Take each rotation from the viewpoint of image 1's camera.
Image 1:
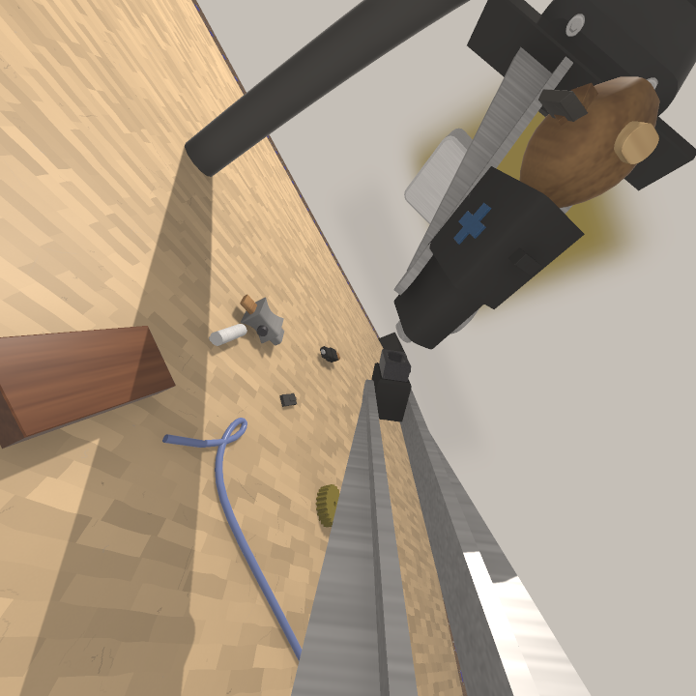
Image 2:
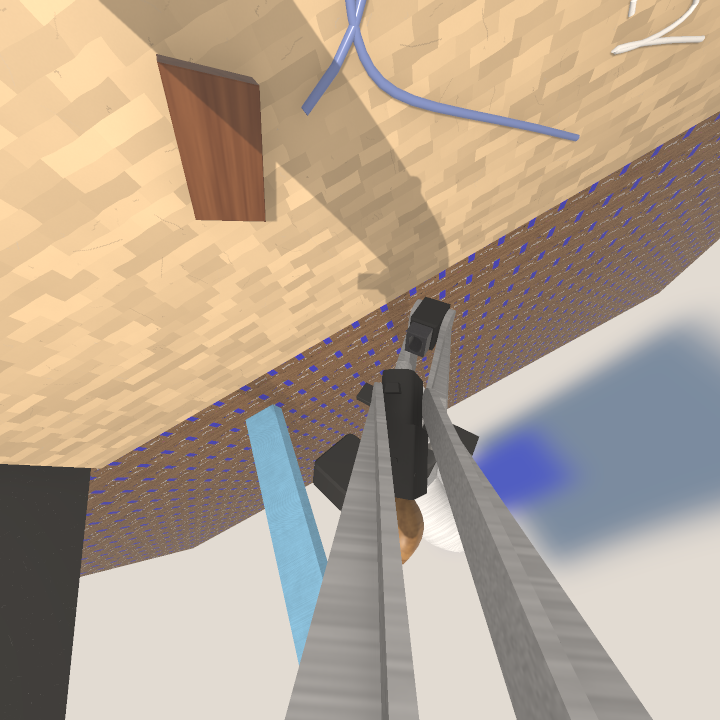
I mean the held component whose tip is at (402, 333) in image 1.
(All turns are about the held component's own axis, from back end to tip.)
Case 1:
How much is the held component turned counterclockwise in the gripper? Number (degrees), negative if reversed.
28.4
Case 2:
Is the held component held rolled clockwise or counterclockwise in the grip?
counterclockwise
